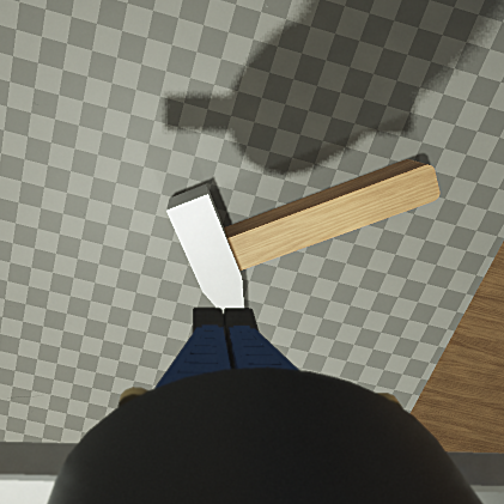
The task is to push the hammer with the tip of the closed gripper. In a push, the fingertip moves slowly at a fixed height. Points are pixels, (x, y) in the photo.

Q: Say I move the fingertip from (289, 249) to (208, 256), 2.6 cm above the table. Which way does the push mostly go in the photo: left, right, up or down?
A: left

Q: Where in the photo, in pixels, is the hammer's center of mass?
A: (219, 250)

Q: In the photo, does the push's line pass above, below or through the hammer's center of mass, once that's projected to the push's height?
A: Through it

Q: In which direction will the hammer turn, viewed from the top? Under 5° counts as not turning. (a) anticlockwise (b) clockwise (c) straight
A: c
